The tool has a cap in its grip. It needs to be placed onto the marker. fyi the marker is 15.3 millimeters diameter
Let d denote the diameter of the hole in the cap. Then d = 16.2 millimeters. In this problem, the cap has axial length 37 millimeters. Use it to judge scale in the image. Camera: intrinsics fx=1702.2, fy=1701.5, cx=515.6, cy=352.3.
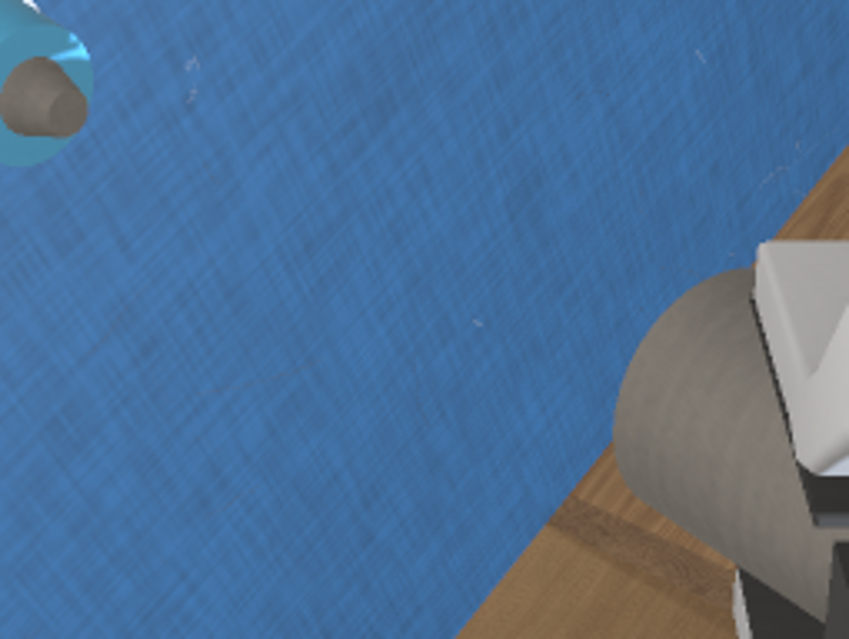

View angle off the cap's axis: 50 degrees

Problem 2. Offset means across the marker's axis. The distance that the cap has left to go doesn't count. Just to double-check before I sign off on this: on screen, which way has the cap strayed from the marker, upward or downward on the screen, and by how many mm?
Upward, 3.1 mm
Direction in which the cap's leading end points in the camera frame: [-0.59, -0.37, 0.72]
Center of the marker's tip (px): (68, 113)
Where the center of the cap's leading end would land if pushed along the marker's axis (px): (109, 96)

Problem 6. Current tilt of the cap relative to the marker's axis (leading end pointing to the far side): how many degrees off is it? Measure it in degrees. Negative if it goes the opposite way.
+17

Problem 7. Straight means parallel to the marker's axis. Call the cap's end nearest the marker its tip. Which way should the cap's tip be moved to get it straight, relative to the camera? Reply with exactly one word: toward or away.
toward

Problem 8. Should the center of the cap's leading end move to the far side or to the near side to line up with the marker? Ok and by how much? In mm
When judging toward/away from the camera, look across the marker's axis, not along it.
Near side, 3.6 mm

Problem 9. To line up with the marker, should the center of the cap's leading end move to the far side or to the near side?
Near side
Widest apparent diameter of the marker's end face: 50 px
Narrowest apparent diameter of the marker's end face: 38 px
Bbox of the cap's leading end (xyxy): [610, 266, 808, 508]
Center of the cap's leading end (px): (713, 390)
